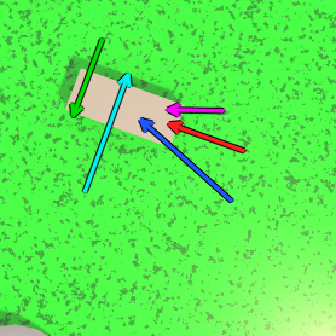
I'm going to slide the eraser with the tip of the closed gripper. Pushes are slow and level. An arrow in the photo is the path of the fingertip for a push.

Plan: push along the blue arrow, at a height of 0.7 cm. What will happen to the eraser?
It slides along with almost no turn.
